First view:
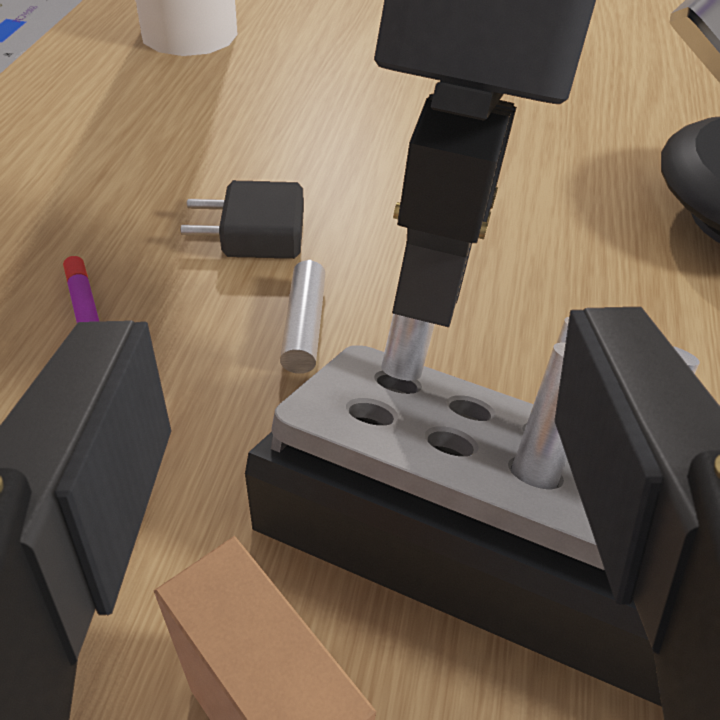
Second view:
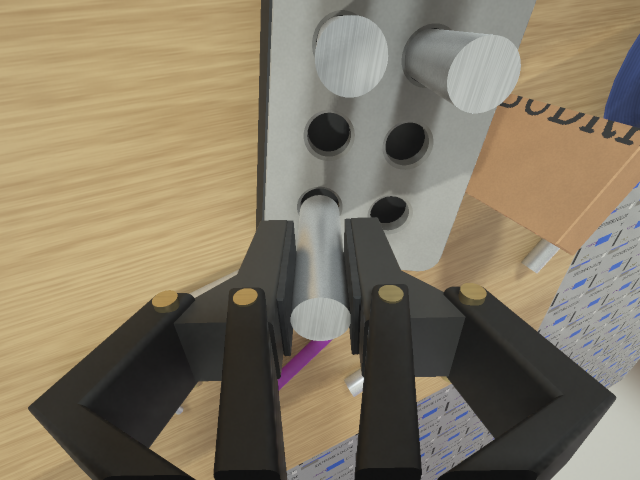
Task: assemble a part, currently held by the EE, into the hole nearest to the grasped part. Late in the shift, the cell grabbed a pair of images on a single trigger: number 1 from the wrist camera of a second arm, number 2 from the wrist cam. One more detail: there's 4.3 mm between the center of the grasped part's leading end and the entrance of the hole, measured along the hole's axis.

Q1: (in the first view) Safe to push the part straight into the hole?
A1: Yes. It's lined up and straight, so guide it straight in.
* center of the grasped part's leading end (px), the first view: (401, 370)
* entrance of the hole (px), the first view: (398, 381)
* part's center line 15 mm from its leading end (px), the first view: (411, 329)
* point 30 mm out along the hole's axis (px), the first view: (419, 298)
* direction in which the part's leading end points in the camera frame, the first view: [-0.19, 0.89, 0.42]
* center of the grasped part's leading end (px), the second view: (319, 213)
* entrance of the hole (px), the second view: (319, 207)
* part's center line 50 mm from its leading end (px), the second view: (320, 318)
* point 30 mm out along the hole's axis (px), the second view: (319, 256)
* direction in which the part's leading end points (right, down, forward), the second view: [-0.01, -0.55, 0.84]
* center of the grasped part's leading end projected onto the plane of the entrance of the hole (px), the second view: (319, 207)
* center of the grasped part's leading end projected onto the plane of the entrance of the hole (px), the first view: (398, 381)
